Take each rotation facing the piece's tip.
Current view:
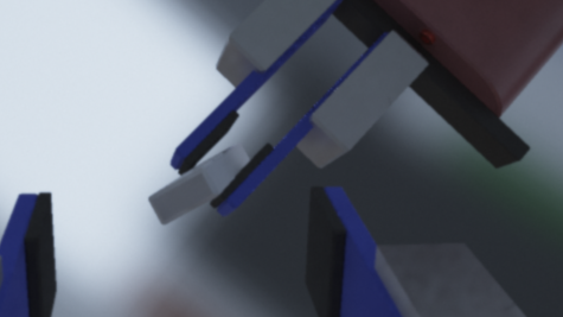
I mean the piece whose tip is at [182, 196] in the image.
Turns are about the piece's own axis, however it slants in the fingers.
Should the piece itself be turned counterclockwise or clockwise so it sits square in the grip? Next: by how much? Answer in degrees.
counterclockwise, 17 degrees
